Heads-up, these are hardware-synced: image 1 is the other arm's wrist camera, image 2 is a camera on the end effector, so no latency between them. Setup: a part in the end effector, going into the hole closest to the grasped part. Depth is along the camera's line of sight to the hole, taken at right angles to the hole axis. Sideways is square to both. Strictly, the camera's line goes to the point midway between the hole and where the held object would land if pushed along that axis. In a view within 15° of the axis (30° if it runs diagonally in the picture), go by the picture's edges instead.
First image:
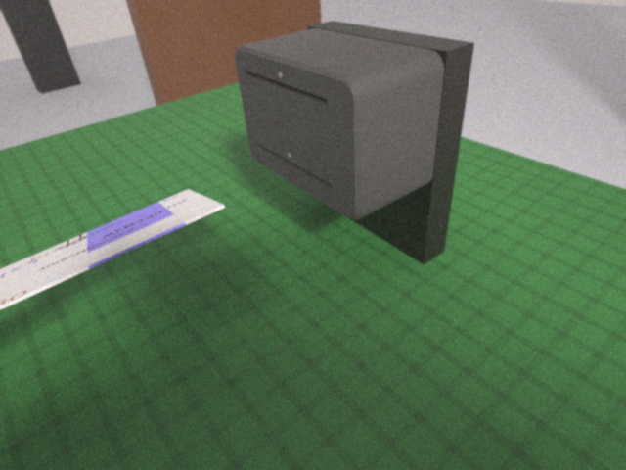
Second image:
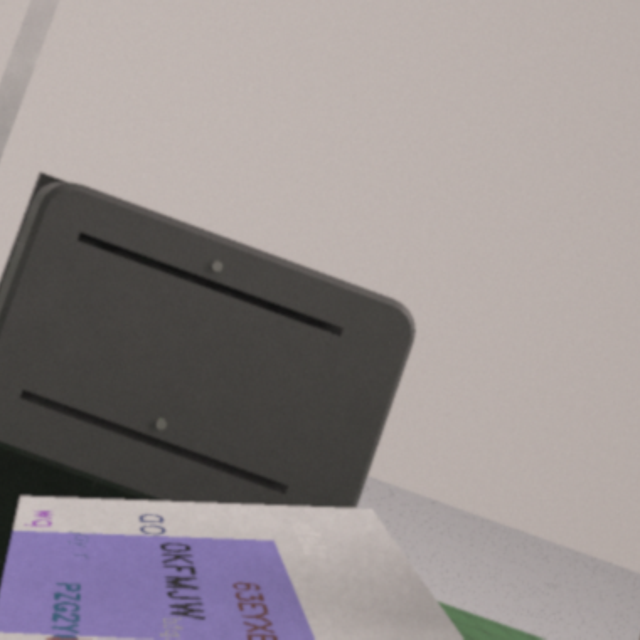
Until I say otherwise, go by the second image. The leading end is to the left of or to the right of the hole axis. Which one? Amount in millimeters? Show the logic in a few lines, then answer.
Leading end at x=194, y=505, hole at x=154, y=442
Gap along the axis ≈ 39.6 mm
Pushed straight in, it lands at x=155, y=440
Its miss has a component of 1.5 px right
Scale that way ≈ 5.17 px/mm
Offset = 1.5 / 5.17 = 0.3 mm
So: Right, 0.3 mm

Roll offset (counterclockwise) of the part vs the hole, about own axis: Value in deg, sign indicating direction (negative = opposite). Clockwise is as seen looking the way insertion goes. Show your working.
Across its leading end, its midline runs from x=29, y=499 to x=362, y=511
Matched to the hole, that would run from x=39, y=445 to x=352, y=565
So it's rolled about 19° counterclockwise
So: 19

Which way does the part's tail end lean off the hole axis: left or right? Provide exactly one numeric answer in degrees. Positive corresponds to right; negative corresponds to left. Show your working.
Leading end at x=194, y=505
30 mm back along its center line: x=215, y=593
If it were straight, that would be at x=239, y=580
The difference has a component of 27.1 px left
At about 7.96 px/mm, that's 27.1 / 7.96 = 3.4 mm
Its tail end leans asin(3.4 / 30) = 7° that way, so its leading end points right
So: -7
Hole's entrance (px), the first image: x=290, y=163
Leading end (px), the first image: x=204, y=196
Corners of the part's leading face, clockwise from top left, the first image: x=189, y=189, x=222, y=203, x=224, y=206, x=190, y=191
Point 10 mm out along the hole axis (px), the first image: x=270, y=171
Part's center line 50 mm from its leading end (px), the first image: x=67, y=256
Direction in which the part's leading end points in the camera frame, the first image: [0.83, -0.43, 0.35]
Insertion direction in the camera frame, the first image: [0.79, -0.40, 0.46]
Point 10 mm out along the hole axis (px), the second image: x=162, y=456
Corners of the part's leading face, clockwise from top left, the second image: x=29, y=496, x=362, y=508, x=362, y=514, x=29, y=501
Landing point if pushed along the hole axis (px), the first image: x=290, y=162
